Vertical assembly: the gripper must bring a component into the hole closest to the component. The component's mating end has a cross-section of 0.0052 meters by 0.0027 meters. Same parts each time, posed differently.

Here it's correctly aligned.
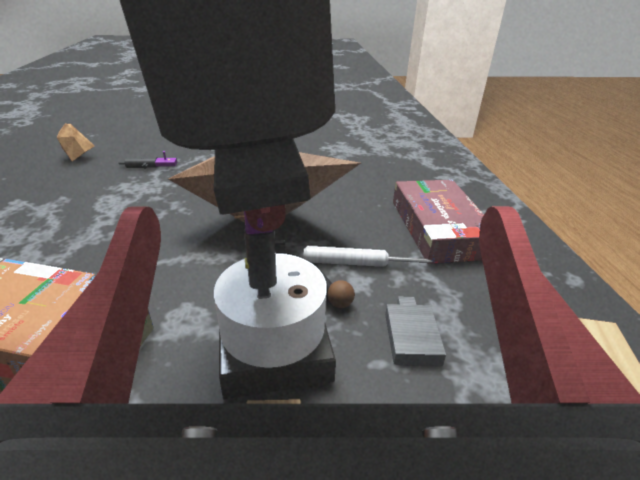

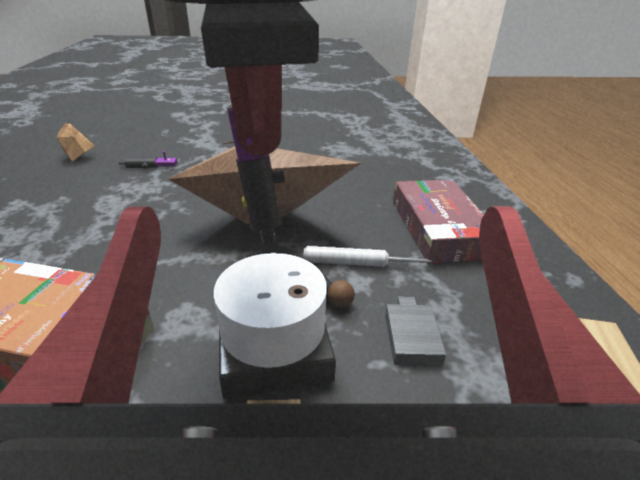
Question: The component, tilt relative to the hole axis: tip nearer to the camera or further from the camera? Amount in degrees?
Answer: 6 degrees nearer
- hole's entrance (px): (263, 295)
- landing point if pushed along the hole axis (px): (272, 297)
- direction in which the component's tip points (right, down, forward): [0.11, 0.87, 0.49]
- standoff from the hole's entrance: 29.4 mm

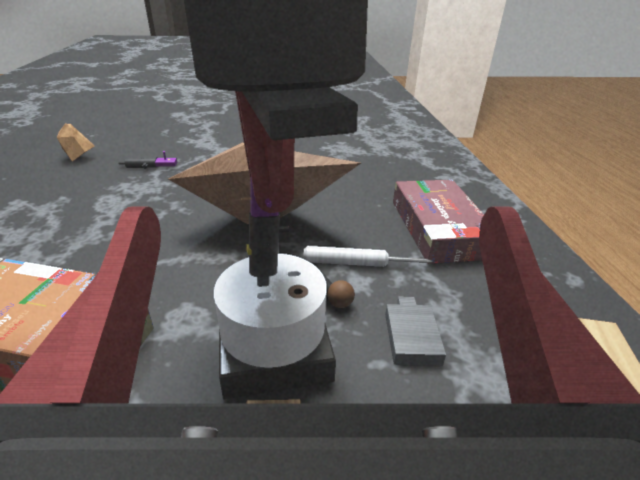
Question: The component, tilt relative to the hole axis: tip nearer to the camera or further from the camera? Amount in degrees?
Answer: 5 degrees nearer
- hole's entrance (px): (263, 295)
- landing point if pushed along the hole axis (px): (263, 295)
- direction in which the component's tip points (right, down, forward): [-0.08, 0.88, 0.47]
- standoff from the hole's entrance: 5.9 mm
